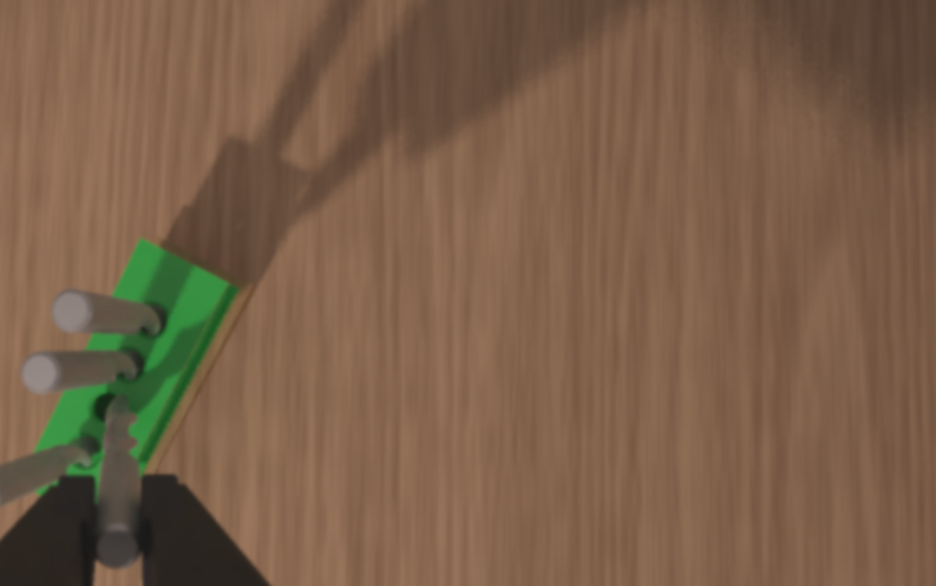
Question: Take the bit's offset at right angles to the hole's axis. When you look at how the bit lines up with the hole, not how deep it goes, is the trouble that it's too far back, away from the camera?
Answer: No
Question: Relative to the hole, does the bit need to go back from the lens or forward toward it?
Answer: Back from the lens, 4.7 mm.
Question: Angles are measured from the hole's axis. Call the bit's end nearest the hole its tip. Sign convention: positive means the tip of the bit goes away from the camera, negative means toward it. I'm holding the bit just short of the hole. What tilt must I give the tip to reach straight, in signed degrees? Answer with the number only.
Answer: -11
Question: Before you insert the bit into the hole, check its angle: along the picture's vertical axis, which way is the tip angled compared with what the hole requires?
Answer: Up
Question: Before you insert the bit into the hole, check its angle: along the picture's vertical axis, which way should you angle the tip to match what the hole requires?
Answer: Down
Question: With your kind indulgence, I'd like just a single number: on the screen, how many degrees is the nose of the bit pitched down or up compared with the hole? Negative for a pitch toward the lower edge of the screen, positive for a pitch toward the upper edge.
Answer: +14°
